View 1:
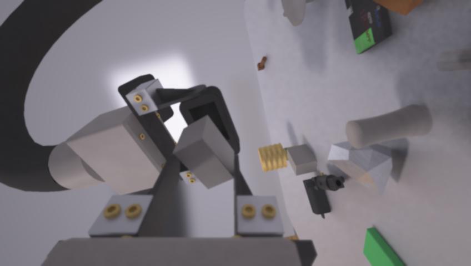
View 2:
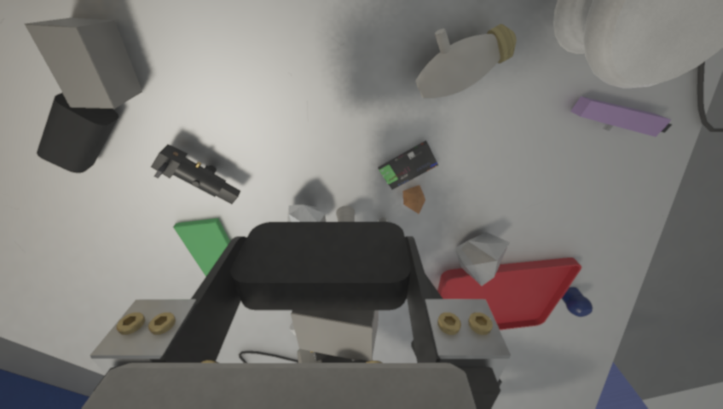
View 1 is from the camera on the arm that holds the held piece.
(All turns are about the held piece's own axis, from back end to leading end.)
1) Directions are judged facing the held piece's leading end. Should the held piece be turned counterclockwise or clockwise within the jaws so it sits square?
Counterclockwise
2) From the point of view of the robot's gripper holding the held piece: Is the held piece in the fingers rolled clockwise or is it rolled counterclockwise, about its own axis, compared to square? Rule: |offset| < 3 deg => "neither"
Counterclockwise
